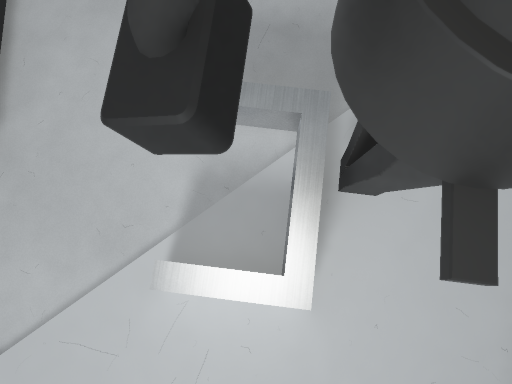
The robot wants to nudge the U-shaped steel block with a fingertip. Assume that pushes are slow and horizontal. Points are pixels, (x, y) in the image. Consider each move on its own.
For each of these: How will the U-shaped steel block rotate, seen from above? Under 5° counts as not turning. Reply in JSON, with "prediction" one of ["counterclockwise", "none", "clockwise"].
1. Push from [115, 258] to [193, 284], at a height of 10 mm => {"prediction": "counterclockwise"}
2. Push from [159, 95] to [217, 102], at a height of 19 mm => {"prediction": "clockwise"}
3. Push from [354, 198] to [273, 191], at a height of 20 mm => {"prediction": "none"}
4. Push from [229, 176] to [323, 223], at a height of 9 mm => {"prediction": "none"}
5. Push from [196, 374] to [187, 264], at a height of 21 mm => {"prediction": "clockwise"}
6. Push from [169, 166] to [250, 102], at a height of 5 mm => {"prediction": "clockwise"}
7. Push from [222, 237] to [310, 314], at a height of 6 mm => {"prediction": "counterclockwise"}
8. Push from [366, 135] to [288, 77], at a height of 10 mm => {"prediction": "counterclockwise"}
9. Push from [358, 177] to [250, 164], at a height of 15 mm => {"prediction": "counterclockwise"}
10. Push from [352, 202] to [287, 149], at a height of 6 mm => {"prediction": "counterclockwise"}
